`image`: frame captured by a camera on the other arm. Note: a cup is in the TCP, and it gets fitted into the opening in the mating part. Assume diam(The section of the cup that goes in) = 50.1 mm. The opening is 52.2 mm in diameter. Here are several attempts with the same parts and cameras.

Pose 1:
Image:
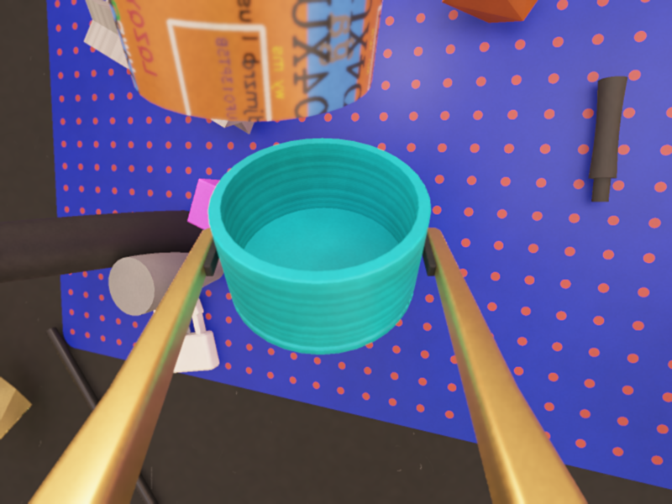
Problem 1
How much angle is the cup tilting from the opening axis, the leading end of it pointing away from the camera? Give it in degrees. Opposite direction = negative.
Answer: -5

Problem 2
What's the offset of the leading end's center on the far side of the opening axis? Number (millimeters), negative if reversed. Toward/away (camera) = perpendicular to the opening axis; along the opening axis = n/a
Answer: 5.8

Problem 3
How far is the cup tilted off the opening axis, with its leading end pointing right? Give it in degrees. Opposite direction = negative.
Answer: -3

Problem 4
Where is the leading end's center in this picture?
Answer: (257, 72)

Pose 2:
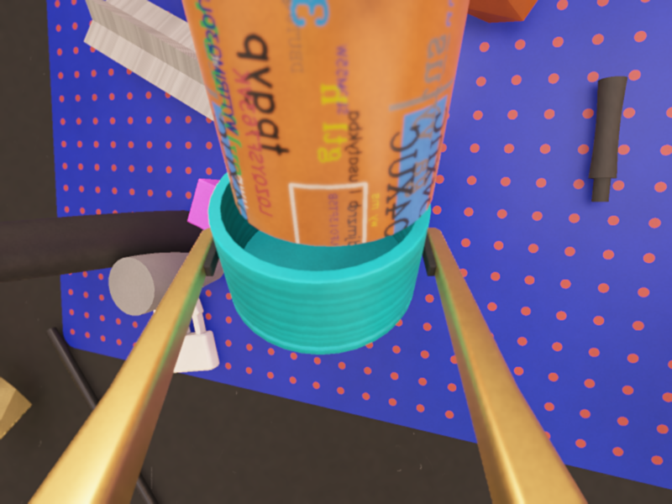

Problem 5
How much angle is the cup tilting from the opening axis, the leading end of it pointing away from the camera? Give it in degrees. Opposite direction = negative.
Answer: -6

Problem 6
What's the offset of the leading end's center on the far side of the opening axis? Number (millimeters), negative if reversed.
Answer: -0.8

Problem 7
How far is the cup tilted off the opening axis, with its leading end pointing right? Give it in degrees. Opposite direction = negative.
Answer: 1

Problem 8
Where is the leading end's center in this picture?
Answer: (333, 183)

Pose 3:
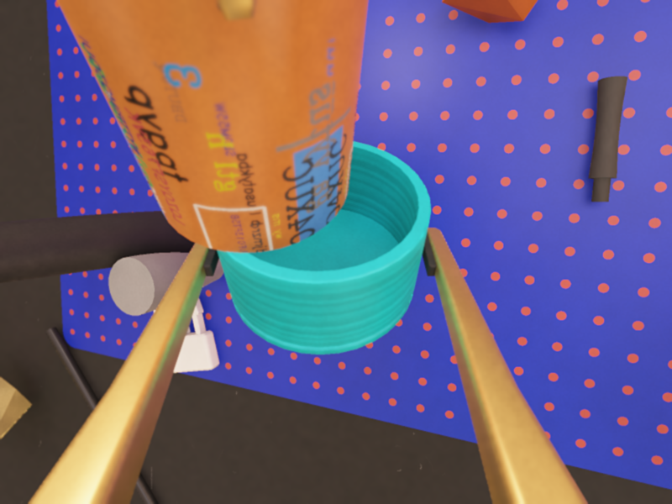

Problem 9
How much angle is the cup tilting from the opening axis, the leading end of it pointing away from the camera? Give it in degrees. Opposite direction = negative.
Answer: 5

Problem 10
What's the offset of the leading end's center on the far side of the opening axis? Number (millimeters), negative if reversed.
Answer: 6.7

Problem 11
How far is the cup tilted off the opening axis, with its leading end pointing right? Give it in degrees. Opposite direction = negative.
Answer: -1

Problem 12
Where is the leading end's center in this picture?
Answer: (255, 179)

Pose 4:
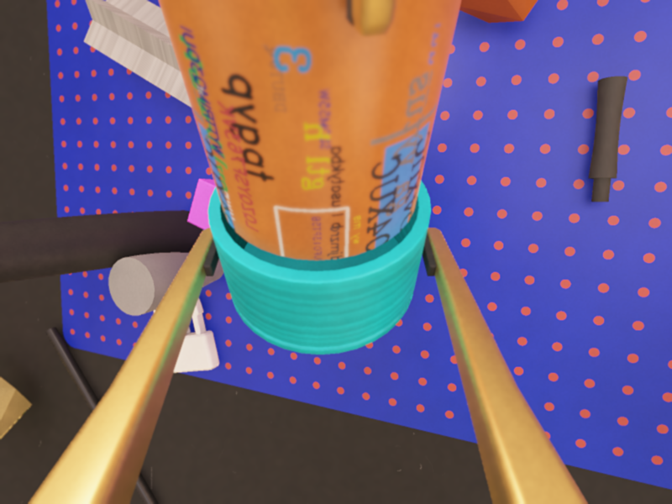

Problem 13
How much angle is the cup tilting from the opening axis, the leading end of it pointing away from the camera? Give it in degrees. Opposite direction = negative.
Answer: 0

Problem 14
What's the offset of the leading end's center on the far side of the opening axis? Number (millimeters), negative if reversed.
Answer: 0.0

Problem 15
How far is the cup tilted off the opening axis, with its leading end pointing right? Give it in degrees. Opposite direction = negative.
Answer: 0

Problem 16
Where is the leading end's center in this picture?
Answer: (319, 189)

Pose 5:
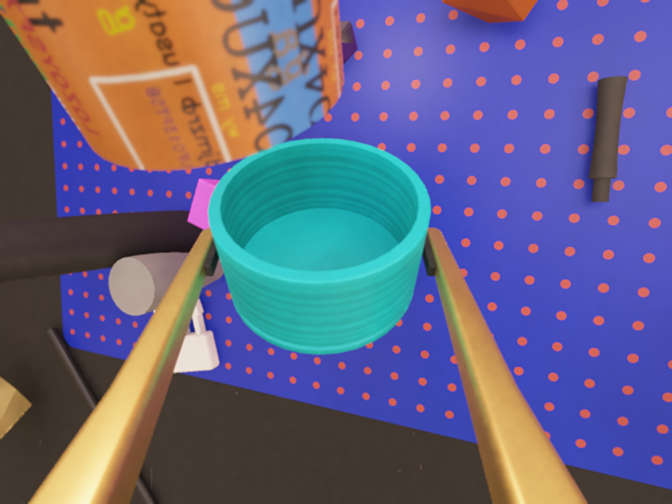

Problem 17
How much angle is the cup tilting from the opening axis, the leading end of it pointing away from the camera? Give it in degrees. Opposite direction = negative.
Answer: -2

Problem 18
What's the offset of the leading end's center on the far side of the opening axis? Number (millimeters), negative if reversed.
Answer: -4.2

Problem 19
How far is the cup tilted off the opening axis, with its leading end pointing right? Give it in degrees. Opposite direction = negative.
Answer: 7

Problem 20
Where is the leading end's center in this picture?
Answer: (218, 95)

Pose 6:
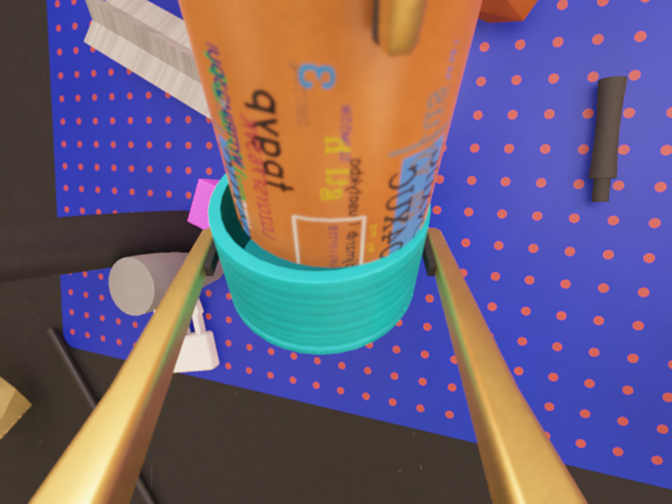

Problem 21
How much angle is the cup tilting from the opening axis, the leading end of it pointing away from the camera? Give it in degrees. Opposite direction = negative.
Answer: 0

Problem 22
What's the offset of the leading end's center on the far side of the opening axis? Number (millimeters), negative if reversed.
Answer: -0.2

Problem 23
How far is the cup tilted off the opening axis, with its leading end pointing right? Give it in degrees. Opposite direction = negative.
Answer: 0

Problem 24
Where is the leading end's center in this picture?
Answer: (332, 196)

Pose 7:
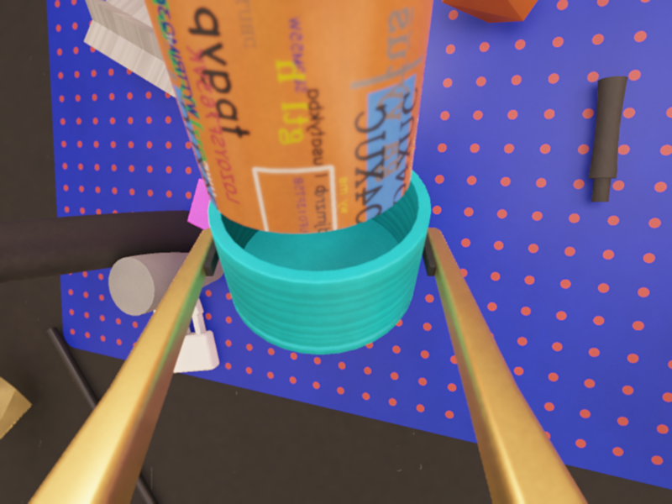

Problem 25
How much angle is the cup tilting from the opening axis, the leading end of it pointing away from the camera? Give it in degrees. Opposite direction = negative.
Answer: -6

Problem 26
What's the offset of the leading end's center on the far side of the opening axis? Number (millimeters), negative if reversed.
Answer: -0.6

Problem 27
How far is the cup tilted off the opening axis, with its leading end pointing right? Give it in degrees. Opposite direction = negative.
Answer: 2

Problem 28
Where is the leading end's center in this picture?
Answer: (309, 171)

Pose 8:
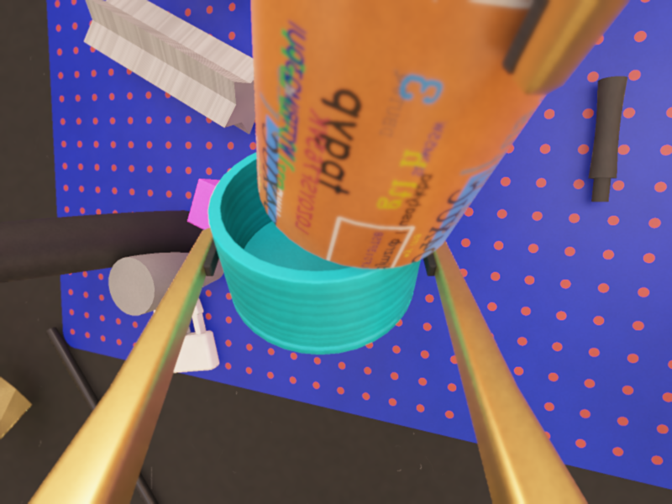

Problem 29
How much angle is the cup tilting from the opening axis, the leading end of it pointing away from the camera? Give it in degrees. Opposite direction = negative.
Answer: 8

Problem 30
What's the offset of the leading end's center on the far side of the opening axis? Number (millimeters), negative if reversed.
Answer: -2.9

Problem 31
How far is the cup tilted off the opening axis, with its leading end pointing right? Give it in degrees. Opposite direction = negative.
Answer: -9

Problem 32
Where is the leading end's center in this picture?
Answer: (359, 184)
